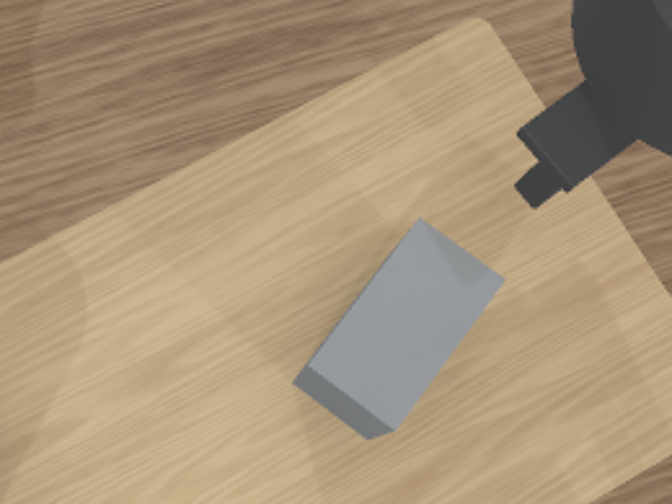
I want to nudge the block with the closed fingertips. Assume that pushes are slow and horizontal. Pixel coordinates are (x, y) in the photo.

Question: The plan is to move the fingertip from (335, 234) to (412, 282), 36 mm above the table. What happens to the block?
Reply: It slides, and turns clockwise by about 25° (seen from above).
